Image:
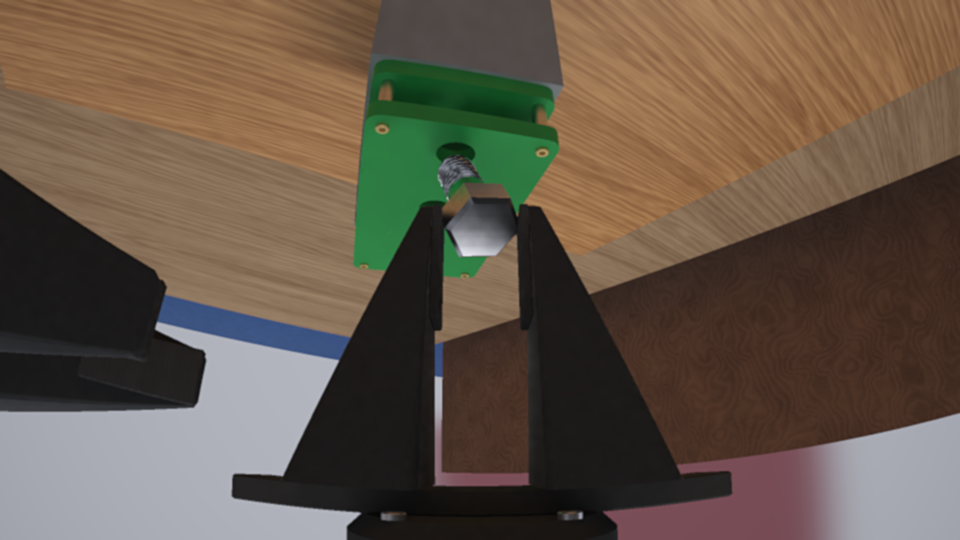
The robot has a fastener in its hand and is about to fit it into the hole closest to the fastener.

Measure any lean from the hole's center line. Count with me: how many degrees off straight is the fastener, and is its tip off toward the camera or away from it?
28 degrees, away from the camera.
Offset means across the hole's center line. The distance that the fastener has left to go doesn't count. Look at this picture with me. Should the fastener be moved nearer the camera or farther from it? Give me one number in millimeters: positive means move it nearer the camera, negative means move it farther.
+1.0 mm
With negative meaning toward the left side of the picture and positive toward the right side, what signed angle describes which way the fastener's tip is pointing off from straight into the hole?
-14°
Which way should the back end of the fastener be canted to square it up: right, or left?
It should be canted left.
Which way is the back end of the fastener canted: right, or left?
It's canted right.
